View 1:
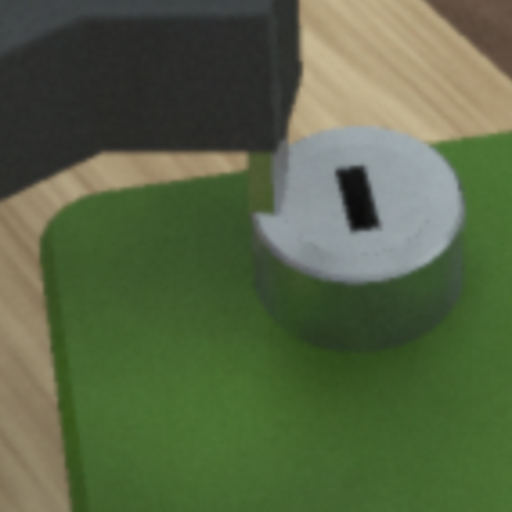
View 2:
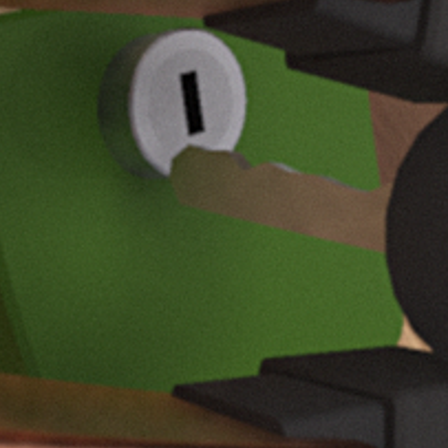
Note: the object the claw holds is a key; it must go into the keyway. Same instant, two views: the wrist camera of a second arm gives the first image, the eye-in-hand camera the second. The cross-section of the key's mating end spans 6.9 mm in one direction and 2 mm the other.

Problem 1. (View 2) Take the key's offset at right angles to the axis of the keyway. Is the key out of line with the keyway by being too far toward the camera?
Yes

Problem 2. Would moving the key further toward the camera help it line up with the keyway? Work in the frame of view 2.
No

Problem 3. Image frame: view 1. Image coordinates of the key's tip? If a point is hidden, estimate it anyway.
[270, 203]

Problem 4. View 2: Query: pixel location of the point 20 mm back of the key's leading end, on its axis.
[291, 192]

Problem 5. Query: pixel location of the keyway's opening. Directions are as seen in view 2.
[191, 103]

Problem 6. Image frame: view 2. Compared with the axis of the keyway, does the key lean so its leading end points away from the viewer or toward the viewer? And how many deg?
Toward, 1 deg

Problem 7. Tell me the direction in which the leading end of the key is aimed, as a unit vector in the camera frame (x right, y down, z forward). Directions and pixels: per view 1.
[-0.02, 0.72, 0.69]

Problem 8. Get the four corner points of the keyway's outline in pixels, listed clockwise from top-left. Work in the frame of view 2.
[179, 74], [196, 69], [205, 131], [188, 136]

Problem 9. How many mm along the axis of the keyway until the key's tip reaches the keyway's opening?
7.1 mm

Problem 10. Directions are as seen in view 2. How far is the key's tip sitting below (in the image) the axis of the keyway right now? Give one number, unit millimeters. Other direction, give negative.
7.3

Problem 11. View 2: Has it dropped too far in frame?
Yes

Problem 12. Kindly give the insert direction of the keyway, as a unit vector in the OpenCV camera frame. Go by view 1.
[0.00, 0.78, 0.62]

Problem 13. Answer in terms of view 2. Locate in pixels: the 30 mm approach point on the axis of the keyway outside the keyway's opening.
[359, 92]

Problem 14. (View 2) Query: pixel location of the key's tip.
[177, 169]

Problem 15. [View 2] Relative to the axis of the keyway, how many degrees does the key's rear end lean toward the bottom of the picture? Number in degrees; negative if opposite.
5

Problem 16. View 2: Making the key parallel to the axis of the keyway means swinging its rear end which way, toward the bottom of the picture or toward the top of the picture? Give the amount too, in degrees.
Up, 5 deg

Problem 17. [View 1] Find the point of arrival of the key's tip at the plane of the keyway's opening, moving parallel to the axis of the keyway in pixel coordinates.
[273, 263]

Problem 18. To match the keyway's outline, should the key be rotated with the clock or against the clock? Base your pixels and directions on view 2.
against

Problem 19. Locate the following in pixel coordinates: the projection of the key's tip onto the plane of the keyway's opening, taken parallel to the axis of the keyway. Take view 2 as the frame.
[146, 168]

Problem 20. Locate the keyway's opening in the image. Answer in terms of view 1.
[357, 198]

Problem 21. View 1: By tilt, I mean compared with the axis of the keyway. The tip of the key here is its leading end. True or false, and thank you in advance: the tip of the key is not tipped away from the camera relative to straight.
False
